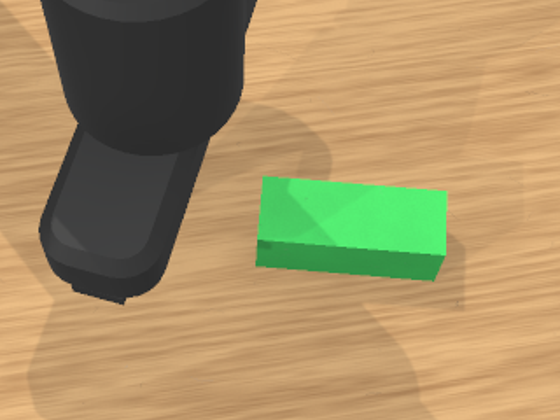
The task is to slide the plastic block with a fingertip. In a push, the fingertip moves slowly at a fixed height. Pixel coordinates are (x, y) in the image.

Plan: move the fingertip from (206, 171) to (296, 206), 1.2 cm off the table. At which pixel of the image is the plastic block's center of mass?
(349, 229)

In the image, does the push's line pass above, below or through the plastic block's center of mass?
Through it

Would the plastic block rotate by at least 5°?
No
